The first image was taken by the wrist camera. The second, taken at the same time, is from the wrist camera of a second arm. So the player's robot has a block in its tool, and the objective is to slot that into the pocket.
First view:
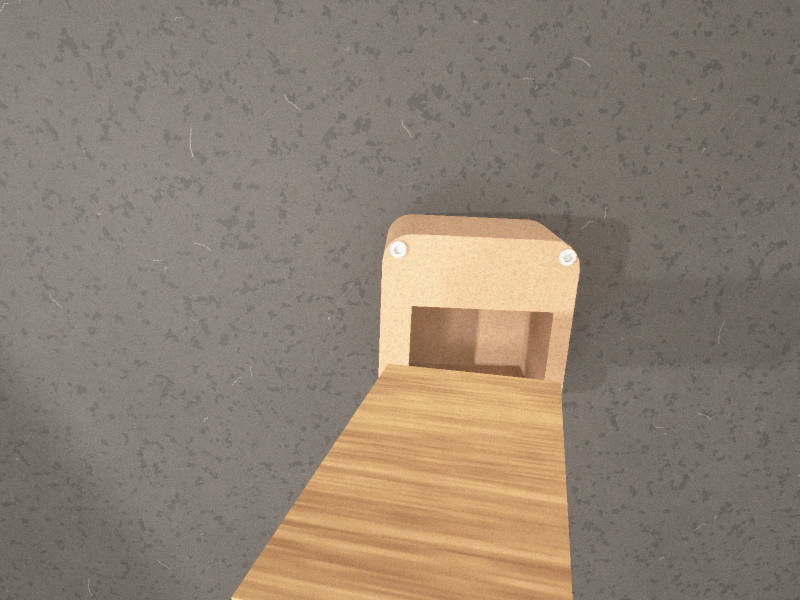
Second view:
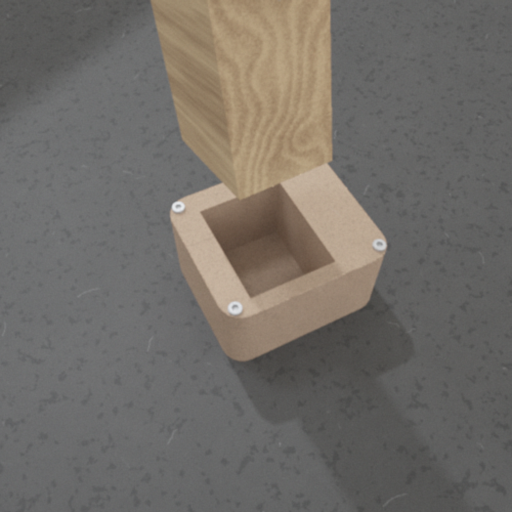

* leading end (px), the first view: (469, 431)
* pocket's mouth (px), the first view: (477, 360)
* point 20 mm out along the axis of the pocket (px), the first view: (485, 385)
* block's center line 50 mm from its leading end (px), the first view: (437, 556)
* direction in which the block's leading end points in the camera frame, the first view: [0.24, -0.29, 0.93]
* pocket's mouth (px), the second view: (265, 235)
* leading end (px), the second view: (253, 150)
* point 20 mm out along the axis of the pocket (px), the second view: (266, 206)
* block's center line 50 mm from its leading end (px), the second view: (236, 16)
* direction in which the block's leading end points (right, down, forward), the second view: [0.11, 0.70, 0.71]
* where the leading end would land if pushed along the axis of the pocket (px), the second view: (253, 224)
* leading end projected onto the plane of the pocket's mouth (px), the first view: (456, 364)
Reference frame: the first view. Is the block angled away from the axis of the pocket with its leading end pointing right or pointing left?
right
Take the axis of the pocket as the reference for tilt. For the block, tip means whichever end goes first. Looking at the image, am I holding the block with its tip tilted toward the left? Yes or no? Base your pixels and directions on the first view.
No
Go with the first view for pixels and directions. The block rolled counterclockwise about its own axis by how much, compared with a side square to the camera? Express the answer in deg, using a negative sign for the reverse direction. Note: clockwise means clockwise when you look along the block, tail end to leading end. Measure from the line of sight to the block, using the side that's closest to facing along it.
10
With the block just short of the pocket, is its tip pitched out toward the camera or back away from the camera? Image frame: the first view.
Back away from the camera
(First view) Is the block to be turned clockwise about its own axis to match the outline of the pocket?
yes
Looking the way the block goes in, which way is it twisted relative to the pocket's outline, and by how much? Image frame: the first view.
Counterclockwise, 3°
